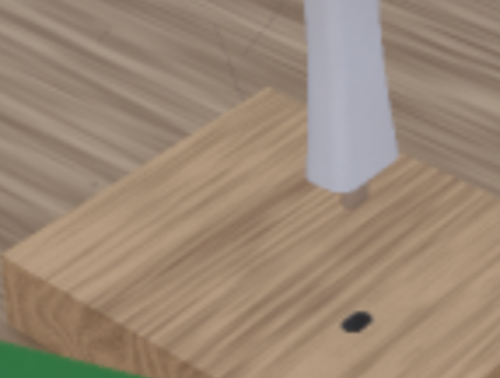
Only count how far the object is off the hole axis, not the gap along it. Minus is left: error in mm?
-1.2 mm
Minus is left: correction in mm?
1.2 mm
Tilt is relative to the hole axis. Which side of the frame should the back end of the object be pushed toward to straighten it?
Right
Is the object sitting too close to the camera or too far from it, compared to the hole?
Too far
